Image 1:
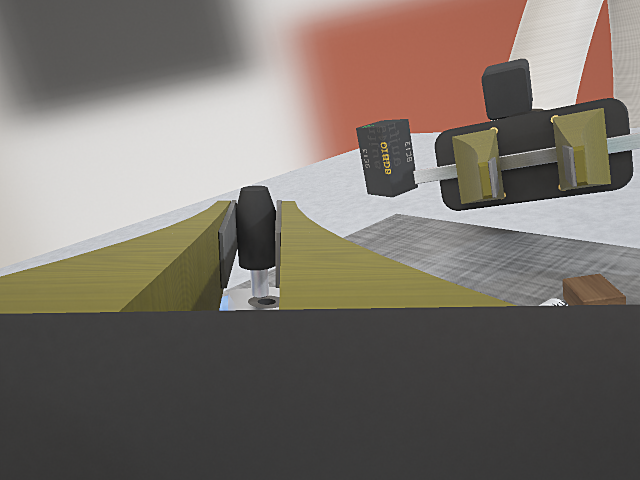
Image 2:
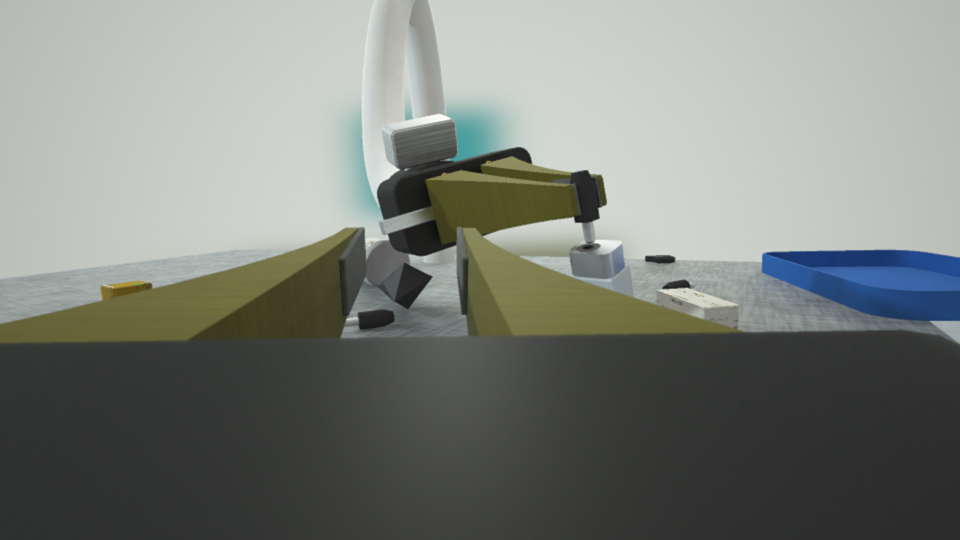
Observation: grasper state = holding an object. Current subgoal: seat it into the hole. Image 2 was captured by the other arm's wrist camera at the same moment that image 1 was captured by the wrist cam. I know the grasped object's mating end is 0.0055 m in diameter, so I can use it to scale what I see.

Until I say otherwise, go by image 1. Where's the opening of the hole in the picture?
(266, 301)

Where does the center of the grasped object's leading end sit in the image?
(260, 296)

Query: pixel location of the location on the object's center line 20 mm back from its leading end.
(257, 235)

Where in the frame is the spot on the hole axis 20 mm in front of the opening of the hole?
(268, 239)

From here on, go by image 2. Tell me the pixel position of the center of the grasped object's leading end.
(590, 242)

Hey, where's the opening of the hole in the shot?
(588, 247)

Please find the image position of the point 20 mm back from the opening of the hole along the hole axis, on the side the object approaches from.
(582, 207)

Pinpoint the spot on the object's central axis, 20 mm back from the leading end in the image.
(584, 201)

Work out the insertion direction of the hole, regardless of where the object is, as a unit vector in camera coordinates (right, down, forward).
[0.22, 0.92, 0.33]

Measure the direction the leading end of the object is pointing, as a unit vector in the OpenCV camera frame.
[0.20, 0.95, 0.22]

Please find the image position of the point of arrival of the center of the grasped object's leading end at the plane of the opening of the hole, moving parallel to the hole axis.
(591, 245)

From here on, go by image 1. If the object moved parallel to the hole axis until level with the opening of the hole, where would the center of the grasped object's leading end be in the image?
(260, 301)

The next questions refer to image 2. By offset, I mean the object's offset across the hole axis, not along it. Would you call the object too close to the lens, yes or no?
No

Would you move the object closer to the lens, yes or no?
Yes

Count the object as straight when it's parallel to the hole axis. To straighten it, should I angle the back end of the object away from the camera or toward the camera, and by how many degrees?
Toward the camera, 7 degrees

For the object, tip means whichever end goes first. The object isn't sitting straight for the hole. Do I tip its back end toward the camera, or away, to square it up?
Toward

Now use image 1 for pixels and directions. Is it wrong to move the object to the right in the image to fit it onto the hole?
No
